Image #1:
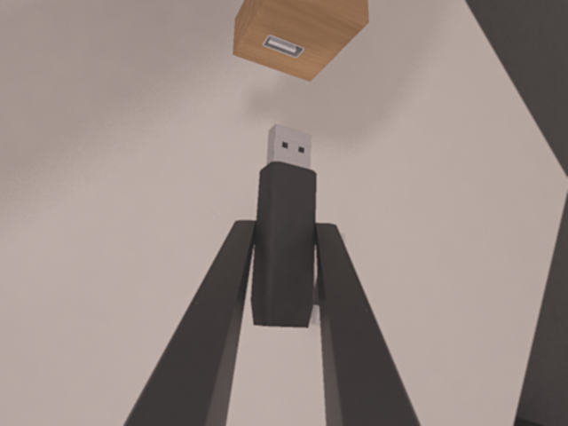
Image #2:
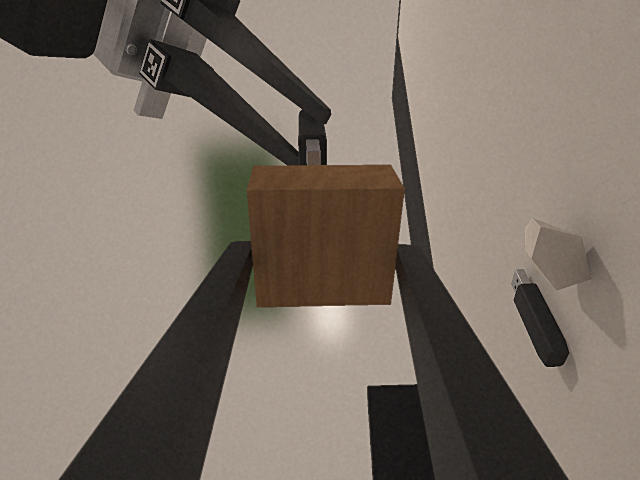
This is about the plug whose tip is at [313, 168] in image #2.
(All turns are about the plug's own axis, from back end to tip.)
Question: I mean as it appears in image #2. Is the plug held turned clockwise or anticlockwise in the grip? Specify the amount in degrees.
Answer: 28.9° anticlockwise
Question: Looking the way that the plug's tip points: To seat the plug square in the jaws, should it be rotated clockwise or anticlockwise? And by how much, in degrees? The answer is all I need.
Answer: 28.9° anticlockwise
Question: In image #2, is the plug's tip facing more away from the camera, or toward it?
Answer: toward
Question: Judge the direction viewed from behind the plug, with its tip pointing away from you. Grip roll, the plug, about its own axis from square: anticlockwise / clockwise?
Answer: clockwise
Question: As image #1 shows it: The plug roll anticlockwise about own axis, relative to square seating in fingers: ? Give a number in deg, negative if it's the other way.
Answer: -28.9
